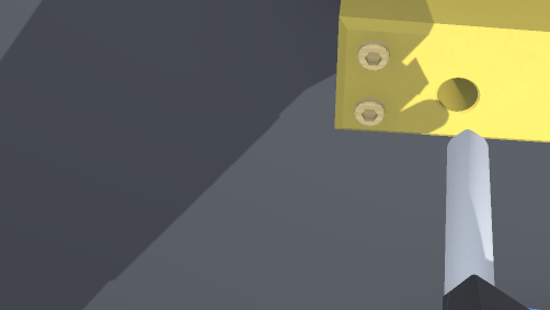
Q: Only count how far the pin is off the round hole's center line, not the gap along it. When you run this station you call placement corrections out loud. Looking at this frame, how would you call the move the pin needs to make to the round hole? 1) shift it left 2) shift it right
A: 1
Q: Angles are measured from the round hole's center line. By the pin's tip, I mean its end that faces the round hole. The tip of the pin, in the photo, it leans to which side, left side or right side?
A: right
